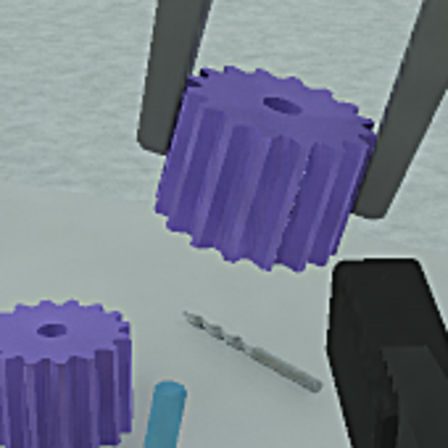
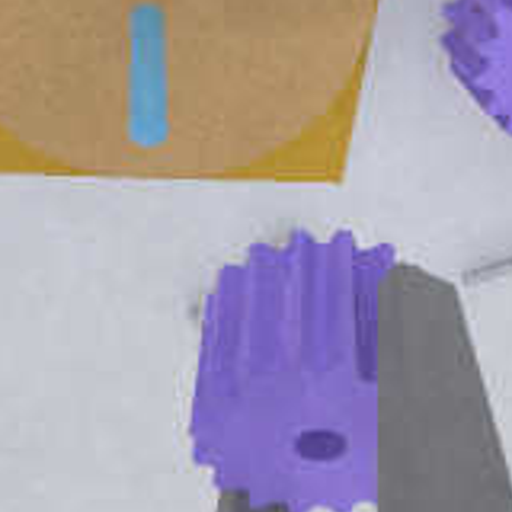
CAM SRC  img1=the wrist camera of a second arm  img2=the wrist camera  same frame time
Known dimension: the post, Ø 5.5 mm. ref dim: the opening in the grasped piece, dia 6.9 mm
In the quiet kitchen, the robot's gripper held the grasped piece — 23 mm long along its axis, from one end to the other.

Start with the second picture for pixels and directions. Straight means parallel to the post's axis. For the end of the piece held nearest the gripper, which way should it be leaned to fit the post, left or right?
right
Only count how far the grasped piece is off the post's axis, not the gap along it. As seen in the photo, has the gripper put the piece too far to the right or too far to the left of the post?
It has put it too far to the right.
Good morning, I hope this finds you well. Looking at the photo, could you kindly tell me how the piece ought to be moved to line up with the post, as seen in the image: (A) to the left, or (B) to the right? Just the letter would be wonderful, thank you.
A
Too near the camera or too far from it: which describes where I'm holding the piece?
Too far from it.
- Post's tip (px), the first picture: (171, 386)
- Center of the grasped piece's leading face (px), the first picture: (245, 224)
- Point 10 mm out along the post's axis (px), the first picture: (182, 331)
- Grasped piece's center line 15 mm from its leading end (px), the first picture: (269, 148)
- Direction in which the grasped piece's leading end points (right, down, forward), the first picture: [-0.23, 0.83, 0.51]
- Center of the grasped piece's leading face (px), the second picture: (321, 313)
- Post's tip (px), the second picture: (148, 133)
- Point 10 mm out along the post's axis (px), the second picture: (148, 174)
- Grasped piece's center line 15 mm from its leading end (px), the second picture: (321, 395)
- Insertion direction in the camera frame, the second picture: [-0.17, -0.62, 0.76]
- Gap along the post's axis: 20.9 mm
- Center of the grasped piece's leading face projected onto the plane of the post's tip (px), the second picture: (303, 221)
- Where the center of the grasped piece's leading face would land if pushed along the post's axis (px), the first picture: (222, 331)
